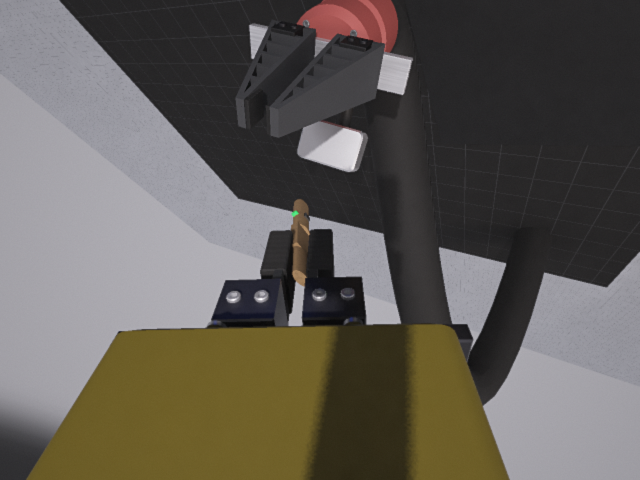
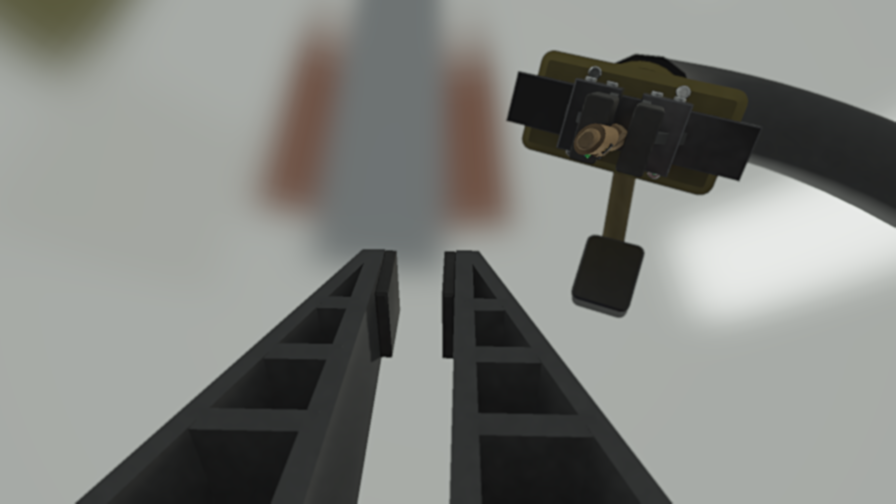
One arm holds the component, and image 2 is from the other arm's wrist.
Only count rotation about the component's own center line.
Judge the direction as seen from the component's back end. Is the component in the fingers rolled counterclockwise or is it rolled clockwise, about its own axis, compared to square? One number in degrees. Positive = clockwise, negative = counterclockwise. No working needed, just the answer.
-31
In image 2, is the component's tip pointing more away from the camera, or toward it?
toward
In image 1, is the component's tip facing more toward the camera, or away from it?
away
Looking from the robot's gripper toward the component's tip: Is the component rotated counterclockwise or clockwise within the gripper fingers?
counterclockwise
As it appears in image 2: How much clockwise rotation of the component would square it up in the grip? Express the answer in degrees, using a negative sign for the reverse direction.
-31
